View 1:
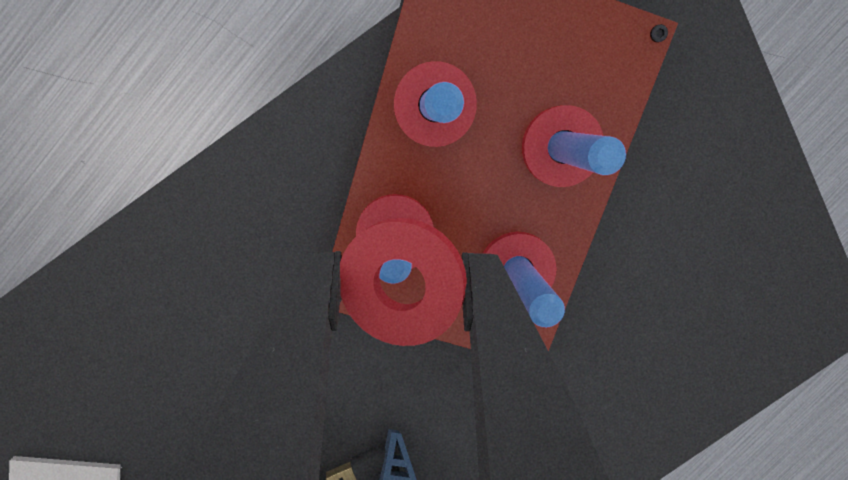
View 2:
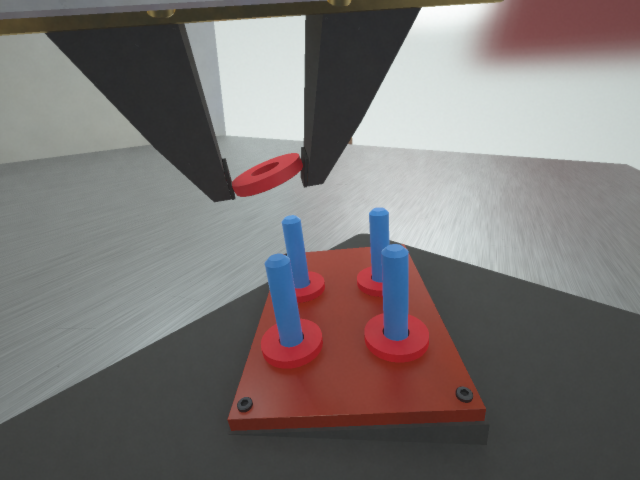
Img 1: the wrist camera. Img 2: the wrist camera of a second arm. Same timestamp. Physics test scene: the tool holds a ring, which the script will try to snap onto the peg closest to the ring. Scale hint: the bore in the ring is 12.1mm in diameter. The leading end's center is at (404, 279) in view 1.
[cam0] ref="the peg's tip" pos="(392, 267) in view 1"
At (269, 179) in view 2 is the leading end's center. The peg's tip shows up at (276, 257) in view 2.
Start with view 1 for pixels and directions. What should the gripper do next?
Tilt the ring's back end 15° to the right, pivoting on its leading end. Move the ring 3 mm to the left and 7 mm away from the viewer. Then slide it straight on.

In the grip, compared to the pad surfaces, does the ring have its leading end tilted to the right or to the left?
right
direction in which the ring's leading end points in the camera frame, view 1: [0.23, -0.24, 0.94]
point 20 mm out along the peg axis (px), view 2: (268, 211)
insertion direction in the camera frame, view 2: [0.11, 0.91, 0.40]
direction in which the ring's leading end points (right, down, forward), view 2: [0.36, 0.82, 0.45]
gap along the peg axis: 31 mm
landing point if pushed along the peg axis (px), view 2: (282, 249)
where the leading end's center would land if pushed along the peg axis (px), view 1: (404, 246)

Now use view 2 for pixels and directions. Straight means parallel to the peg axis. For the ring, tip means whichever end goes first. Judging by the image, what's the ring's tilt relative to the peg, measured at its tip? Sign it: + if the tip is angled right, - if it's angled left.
15°
